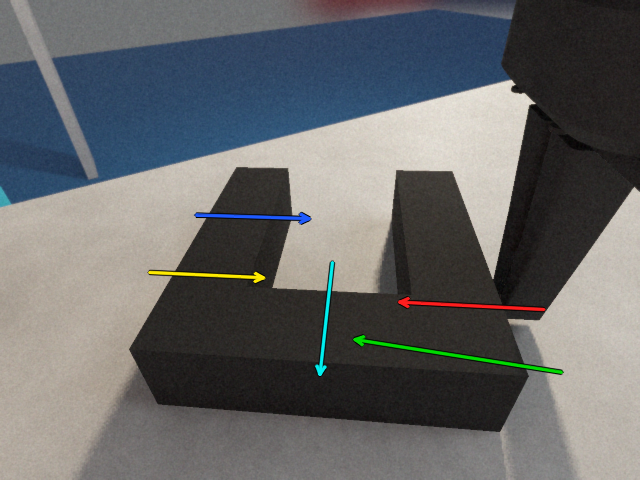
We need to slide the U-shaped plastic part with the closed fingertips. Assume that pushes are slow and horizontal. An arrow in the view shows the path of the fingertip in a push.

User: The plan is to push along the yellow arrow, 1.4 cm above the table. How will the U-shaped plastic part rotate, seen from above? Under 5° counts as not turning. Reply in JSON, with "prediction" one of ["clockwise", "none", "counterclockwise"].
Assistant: {"prediction": "none"}
